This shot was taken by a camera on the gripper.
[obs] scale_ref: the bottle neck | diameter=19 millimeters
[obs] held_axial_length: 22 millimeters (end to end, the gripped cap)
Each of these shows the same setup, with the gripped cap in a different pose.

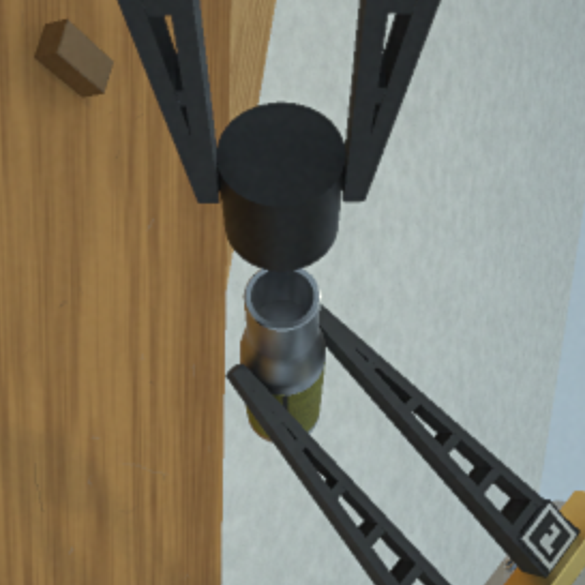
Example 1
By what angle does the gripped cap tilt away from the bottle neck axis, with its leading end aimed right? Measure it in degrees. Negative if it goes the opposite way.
0.0

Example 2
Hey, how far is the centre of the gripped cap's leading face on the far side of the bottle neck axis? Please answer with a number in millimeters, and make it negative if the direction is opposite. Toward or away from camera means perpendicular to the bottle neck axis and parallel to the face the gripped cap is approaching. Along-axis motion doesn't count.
0.0

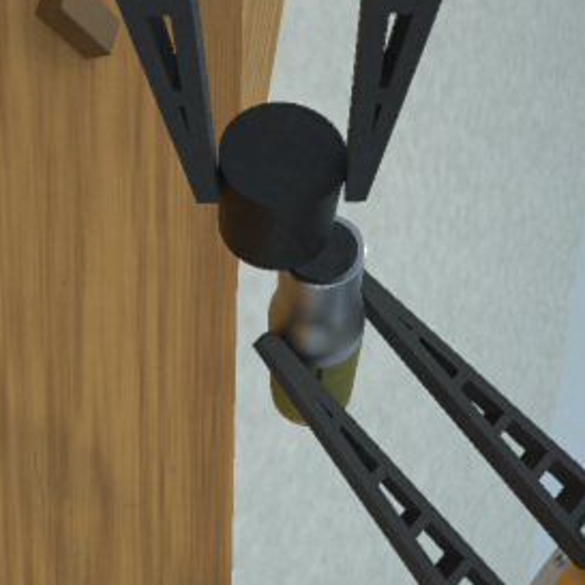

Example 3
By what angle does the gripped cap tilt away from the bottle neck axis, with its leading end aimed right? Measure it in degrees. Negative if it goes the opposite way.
-5.0

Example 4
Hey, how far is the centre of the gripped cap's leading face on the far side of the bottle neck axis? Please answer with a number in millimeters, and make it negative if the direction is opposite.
3.5

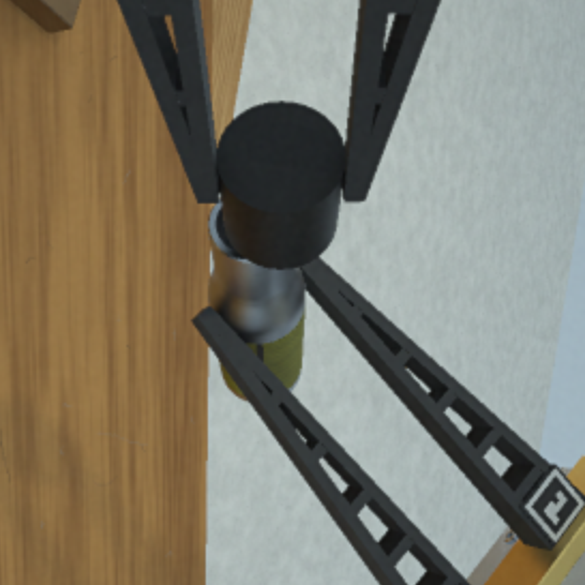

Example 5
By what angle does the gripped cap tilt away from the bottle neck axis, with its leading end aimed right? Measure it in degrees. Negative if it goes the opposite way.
-0.4

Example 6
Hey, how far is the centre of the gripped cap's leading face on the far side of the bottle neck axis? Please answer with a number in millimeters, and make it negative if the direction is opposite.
-0.3

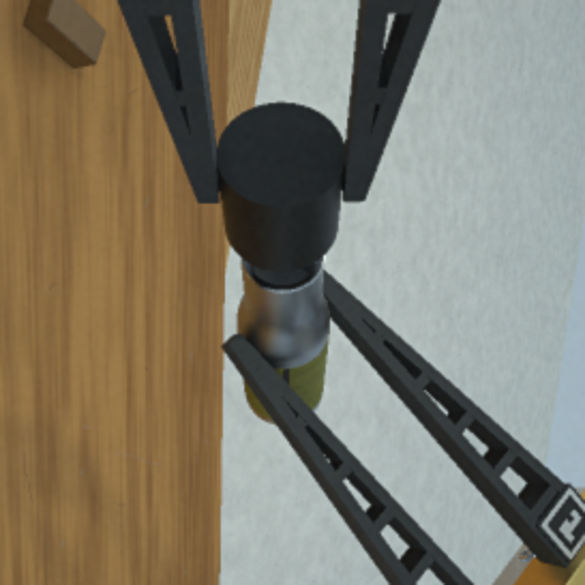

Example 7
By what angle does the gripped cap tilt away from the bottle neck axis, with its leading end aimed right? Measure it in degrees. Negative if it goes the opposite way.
-0.1

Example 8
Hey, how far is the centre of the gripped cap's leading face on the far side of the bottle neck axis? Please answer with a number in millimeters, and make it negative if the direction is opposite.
0.0

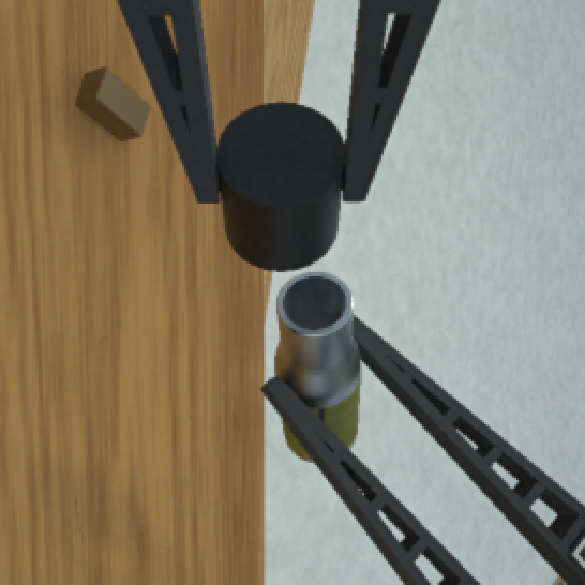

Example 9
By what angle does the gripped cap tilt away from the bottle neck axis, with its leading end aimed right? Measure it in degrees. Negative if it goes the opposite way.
-3.2

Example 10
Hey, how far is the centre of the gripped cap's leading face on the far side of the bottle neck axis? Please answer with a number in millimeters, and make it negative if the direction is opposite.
0.0

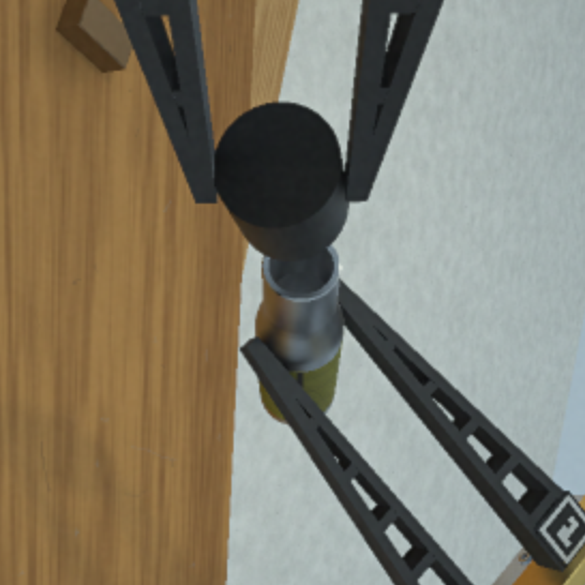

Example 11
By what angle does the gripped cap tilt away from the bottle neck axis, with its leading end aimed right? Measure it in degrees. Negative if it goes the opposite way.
7.8

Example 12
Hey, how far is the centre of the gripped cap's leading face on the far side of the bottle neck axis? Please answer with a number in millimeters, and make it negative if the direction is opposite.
0.1

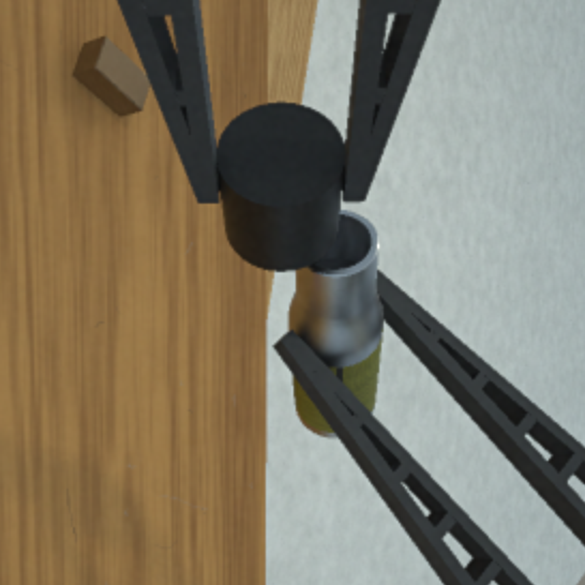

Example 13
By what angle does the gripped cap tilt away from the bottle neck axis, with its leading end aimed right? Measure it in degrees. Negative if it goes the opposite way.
-2.8

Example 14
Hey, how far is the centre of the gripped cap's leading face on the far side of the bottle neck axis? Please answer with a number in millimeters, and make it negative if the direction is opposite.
-2.0

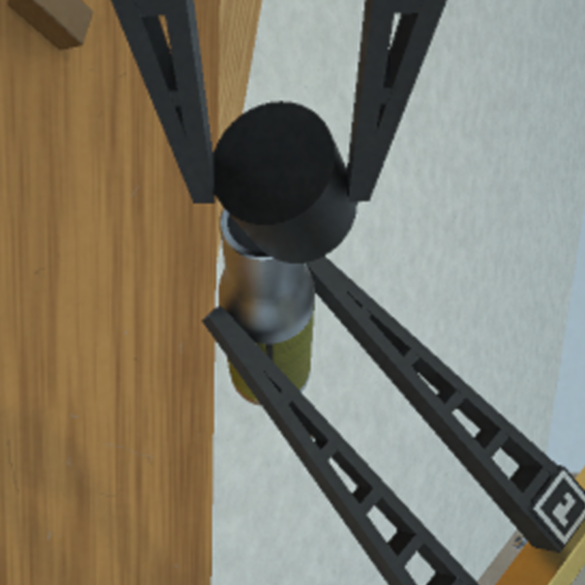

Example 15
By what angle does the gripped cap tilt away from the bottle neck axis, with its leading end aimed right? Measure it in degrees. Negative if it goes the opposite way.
16.0

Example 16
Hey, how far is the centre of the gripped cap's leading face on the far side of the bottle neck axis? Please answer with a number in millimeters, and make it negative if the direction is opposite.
-0.3
